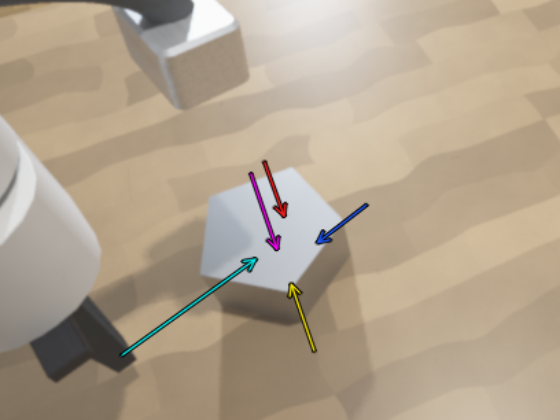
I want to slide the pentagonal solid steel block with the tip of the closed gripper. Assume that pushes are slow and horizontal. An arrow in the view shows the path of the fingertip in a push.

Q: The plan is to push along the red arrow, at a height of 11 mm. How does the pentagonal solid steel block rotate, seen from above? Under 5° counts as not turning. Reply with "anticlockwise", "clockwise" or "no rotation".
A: clockwise
